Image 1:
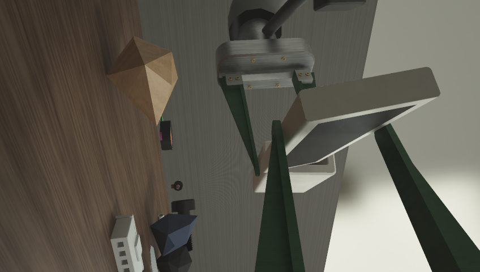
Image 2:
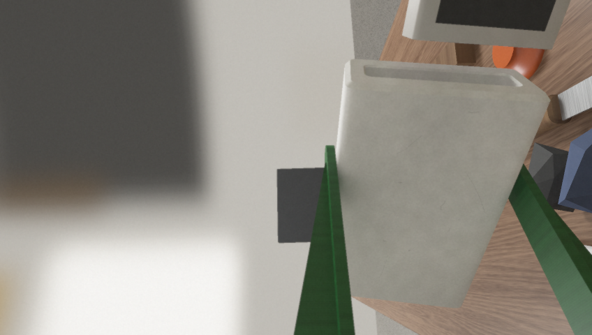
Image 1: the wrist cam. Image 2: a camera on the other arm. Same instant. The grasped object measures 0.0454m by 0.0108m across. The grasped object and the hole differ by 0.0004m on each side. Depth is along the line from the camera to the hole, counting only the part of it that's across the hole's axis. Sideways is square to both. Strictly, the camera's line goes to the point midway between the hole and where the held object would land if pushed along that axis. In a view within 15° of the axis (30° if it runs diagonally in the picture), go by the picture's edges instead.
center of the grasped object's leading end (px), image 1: (290, 160)
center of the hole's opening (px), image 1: (299, 157)
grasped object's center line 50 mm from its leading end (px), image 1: (305, 147)
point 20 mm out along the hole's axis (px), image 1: (306, 150)
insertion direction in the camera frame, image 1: [-0.06, 0.34, 0.94]
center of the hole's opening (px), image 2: (439, 74)
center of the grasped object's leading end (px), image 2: (476, 42)
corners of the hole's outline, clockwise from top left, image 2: (364, 64), (507, 74), (522, 86), (366, 75)
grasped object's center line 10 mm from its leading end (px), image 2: (486, 7)
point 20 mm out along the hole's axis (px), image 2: (455, 6)
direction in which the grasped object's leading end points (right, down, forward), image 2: [-0.08, 0.89, 0.45]
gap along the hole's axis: 9.4 mm
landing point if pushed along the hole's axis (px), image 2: (467, 72)
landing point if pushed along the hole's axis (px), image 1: (287, 163)
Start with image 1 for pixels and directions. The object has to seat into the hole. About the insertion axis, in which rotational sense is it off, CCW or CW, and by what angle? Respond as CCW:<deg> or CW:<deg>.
CCW:12
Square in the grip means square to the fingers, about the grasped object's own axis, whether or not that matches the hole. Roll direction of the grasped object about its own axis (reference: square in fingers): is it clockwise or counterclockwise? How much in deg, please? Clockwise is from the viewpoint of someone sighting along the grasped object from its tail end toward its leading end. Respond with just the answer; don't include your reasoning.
counterclockwise, 12°
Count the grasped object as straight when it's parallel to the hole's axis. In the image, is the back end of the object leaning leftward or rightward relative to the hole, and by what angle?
Leftward, 2°
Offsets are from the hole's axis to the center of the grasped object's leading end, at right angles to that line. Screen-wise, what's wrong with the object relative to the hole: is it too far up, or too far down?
It's too far down on the screen.
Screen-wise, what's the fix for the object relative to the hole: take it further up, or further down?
Take it further up on the screen.
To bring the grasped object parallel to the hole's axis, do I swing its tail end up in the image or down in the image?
up
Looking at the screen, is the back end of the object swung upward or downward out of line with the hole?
downward
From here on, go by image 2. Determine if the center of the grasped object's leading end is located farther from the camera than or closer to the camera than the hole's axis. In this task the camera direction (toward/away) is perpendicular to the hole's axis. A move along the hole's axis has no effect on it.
farther
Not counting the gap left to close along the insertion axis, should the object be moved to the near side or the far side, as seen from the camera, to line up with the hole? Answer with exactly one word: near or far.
near
